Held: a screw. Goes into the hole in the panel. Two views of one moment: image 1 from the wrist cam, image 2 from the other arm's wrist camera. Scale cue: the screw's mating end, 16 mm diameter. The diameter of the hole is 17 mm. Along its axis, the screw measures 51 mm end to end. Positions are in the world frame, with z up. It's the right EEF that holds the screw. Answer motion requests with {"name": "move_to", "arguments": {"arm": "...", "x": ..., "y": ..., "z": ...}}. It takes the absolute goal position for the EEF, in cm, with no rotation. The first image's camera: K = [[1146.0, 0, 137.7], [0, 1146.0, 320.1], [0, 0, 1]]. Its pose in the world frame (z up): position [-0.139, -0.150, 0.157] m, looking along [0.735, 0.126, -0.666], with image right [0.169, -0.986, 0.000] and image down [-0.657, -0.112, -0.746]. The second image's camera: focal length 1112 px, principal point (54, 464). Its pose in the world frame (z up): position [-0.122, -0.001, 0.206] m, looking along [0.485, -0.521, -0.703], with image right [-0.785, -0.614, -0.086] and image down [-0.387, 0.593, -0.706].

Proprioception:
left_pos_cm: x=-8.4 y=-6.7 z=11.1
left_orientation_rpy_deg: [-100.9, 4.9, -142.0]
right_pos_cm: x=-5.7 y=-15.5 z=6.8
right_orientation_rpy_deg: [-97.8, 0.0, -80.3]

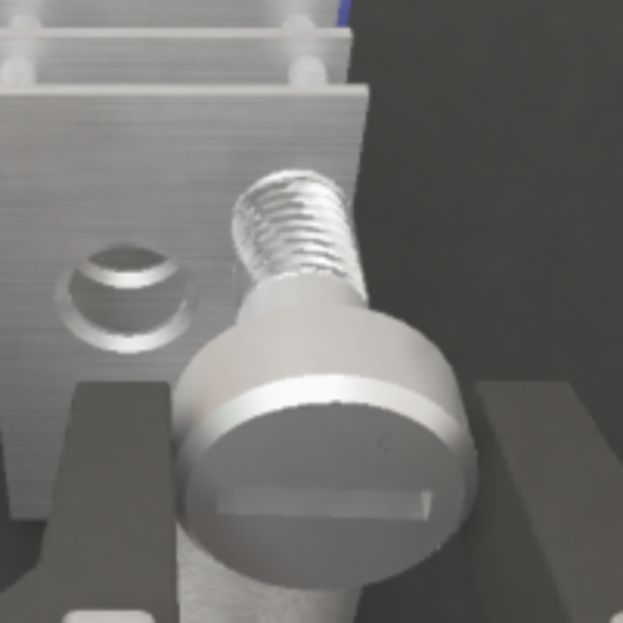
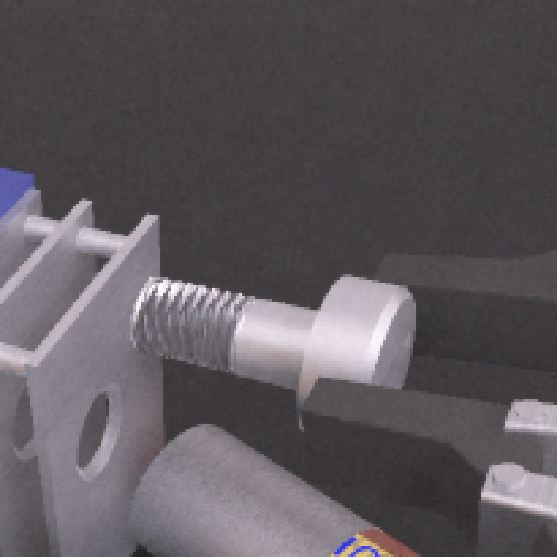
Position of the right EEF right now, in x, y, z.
x=-5.7 y=-15.5 z=6.8
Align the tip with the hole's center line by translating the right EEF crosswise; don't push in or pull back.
{"name": "move_to", "arguments": {"arm": "right", "x": -6.1, "y": -13.3, "z": 5.3}}
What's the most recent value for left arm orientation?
[-100.9, 4.9, -142.0]
